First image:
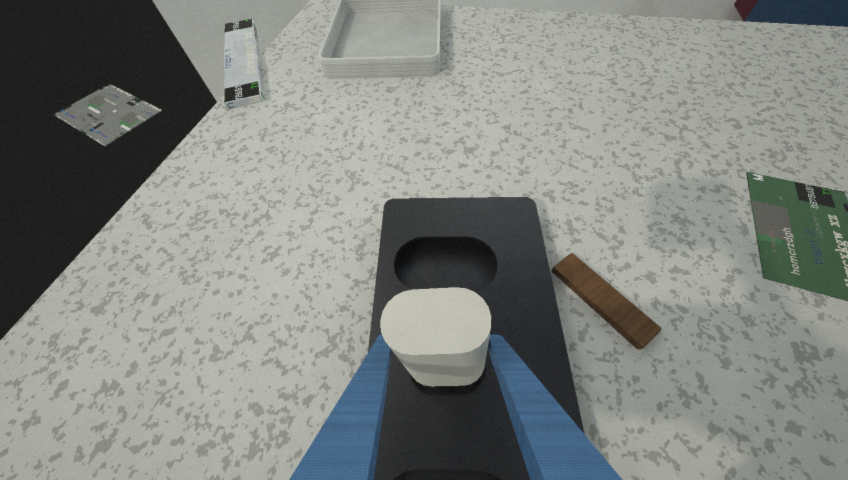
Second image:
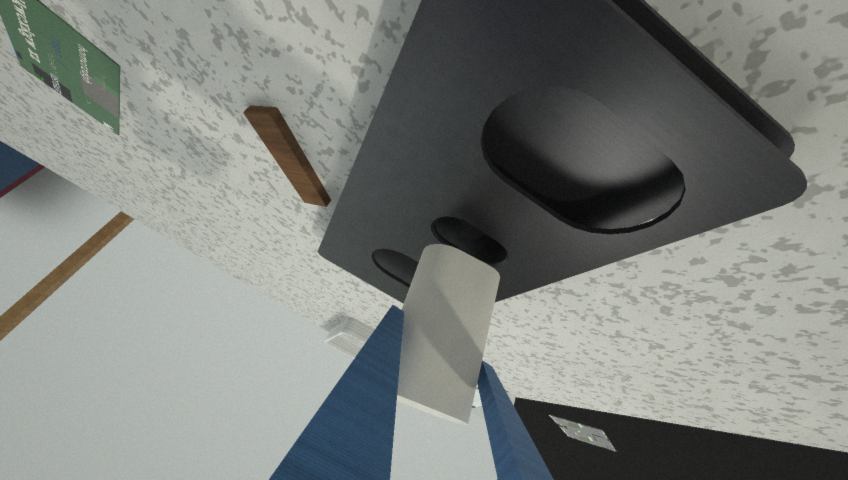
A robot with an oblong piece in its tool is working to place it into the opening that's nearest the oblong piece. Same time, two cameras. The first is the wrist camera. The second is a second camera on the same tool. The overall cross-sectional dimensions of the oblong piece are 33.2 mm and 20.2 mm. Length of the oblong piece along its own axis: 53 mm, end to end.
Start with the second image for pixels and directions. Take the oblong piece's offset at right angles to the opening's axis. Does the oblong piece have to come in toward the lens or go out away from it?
in
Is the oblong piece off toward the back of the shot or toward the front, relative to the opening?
Toward the back
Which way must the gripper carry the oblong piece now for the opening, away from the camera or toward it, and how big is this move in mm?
Toward the camera, 1.2 mm.
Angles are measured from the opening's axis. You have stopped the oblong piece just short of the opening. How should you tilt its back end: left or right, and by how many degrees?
Left, 4°
